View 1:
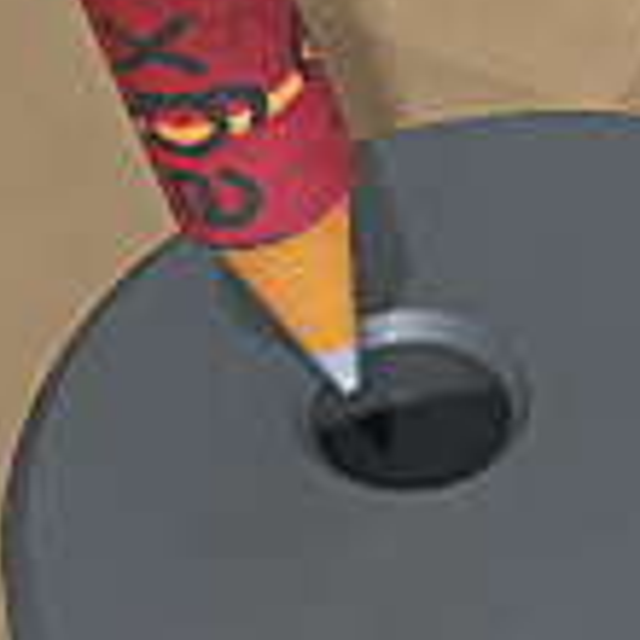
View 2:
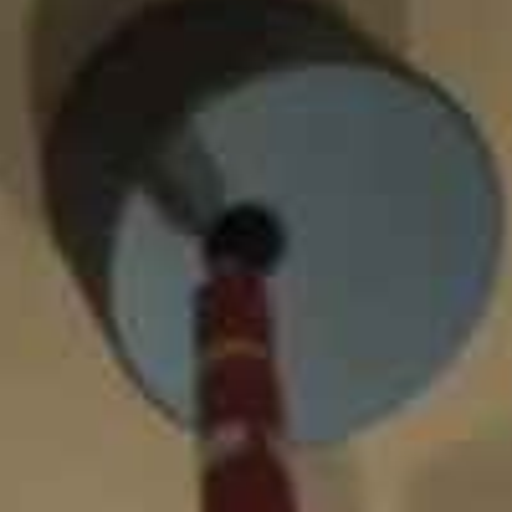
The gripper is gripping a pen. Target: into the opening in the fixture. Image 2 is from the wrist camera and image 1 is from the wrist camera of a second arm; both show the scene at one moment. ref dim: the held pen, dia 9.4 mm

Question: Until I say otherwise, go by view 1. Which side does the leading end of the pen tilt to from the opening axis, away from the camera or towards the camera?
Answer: towards
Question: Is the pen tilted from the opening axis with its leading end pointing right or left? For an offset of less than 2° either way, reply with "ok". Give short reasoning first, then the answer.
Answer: Leading end at (349, 384)
20 mm back along its center line: (228, 96)
If it were straight, that would be at (330, 104)
The difference has a component of 101.4 px left
At about 21.07 px/mm, that's 101.4 / 21.07 = 4.8 mm
Its back end leans asin(4.8 / 20) = 14° that way, so its leading end points right
Answer: right
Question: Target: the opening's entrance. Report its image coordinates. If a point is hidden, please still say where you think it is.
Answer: (410, 400)
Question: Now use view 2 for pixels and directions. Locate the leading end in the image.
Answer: (226, 259)
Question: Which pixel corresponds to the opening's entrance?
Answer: (244, 244)
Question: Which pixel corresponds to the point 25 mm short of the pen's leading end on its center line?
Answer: (234, 344)
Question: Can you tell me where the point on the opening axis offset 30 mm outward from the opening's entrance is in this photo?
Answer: (323, 341)
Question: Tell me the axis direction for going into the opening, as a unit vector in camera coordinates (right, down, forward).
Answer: [-0.22, -0.42, 0.88]
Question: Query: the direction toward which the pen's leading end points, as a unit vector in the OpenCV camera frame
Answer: [0.03, -0.44, 0.90]
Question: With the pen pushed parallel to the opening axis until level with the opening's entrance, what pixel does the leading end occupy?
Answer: (223, 254)
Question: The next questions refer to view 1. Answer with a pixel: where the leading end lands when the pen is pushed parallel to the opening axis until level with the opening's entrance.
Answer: (350, 406)
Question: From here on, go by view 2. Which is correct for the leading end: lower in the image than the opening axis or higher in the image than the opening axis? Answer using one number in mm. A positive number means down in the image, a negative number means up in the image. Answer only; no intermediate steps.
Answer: +1.2
